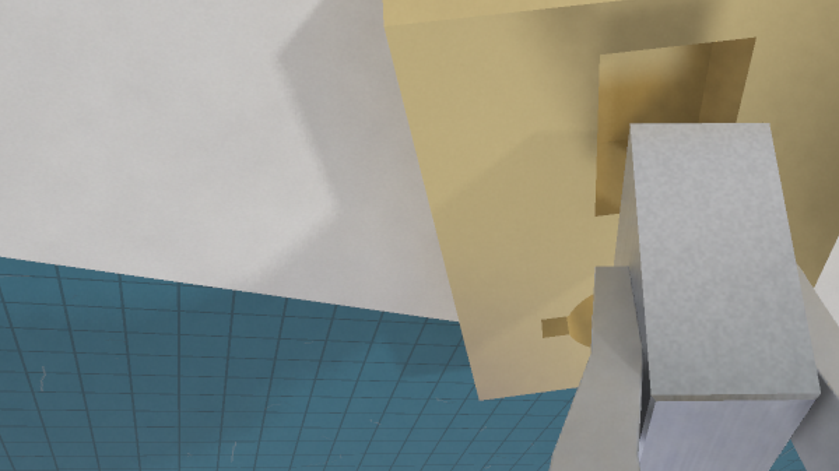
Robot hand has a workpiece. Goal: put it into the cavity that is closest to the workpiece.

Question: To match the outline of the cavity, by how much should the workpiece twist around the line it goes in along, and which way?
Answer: Anticlockwise, 2°.
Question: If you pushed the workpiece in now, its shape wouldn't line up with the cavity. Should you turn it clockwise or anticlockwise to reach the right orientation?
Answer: Turn it anticlockwise.
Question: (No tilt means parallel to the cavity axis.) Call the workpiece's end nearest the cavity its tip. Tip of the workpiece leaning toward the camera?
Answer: No
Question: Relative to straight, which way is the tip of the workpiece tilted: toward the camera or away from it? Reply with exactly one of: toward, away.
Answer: away
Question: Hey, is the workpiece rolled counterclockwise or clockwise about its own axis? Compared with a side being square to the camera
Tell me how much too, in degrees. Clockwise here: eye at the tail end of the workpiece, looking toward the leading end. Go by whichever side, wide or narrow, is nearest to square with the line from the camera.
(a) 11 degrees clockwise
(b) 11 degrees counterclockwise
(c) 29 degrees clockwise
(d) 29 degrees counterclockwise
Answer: a
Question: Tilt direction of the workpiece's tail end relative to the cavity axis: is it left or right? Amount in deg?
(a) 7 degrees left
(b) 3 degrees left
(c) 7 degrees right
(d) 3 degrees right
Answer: a
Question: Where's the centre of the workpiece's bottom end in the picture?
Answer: (682, 199)
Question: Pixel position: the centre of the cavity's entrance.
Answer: (666, 137)
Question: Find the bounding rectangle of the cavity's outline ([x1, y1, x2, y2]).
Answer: [594, 37, 756, 216]
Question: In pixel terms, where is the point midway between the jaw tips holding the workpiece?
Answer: (693, 305)
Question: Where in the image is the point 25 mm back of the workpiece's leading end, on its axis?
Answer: (694, 309)
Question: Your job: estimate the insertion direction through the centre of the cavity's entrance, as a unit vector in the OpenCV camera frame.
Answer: [-0.14, -0.84, 0.52]
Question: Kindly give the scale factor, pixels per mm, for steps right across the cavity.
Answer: 4.9
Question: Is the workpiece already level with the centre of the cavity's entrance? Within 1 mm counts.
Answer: no
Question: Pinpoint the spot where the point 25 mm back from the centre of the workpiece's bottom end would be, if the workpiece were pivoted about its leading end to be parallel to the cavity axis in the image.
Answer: (711, 308)
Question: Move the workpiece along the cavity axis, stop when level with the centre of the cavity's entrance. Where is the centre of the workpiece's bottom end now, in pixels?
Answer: (666, 138)
